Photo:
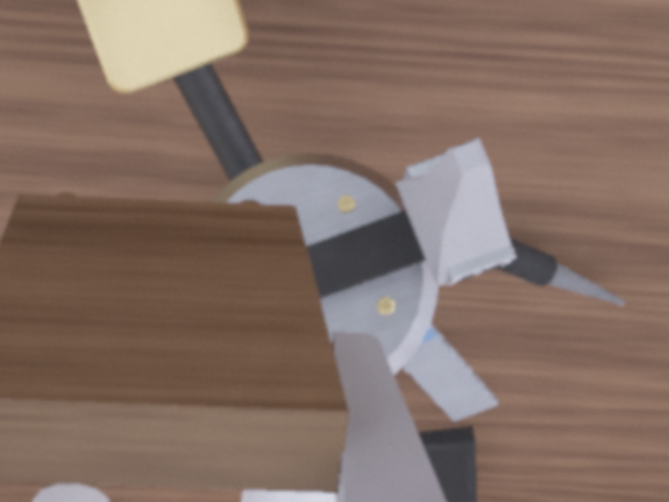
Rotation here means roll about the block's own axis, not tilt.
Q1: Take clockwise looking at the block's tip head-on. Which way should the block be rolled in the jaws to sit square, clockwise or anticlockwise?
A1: Clockwise
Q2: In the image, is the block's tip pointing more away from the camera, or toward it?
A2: Away
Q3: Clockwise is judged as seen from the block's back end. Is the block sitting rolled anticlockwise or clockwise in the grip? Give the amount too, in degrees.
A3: Clockwise, 2°
